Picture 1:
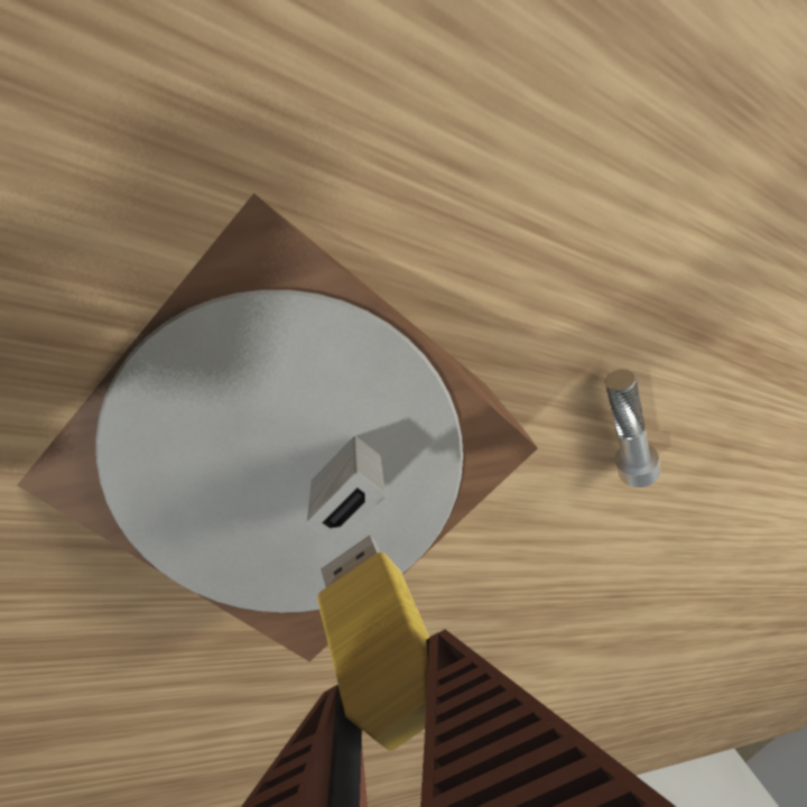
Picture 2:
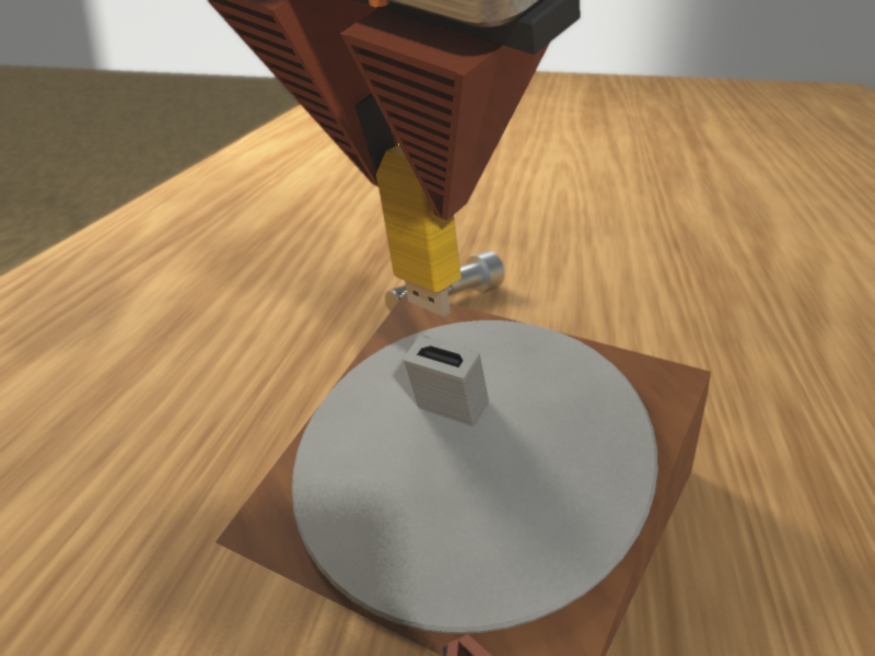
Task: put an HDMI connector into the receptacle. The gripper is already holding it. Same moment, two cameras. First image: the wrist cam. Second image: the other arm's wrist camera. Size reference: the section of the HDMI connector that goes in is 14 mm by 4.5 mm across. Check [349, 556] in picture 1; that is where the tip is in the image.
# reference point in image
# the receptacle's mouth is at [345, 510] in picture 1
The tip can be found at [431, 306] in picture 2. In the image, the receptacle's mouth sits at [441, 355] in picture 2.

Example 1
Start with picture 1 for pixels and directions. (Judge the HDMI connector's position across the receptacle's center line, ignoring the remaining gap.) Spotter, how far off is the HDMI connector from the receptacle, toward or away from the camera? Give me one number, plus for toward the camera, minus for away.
-0.7 mm
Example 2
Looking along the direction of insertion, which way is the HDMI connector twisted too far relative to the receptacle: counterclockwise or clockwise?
clockwise
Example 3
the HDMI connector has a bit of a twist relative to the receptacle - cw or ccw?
cw
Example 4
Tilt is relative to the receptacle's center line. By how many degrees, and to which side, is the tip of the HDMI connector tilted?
12° to the left
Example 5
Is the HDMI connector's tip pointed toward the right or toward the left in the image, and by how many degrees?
Toward the left, 12°
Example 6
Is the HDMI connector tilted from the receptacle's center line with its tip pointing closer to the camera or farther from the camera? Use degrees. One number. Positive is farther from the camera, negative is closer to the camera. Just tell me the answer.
-6
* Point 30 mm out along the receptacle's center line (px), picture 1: [346, 584]
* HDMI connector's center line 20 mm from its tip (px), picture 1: [371, 620]
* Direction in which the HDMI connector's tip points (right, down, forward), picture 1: [-0.30, -0.45, 0.84]
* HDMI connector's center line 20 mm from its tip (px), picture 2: [421, 240]
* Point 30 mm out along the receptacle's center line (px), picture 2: [422, 279]
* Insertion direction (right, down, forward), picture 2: [0.17, 0.69, 0.70]
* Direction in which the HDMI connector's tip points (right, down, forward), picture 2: [0.12, 0.84, 0.53]
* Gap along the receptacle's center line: 19.0 mm
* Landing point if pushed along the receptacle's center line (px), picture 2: [442, 352]
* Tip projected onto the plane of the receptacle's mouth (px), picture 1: [349, 512]
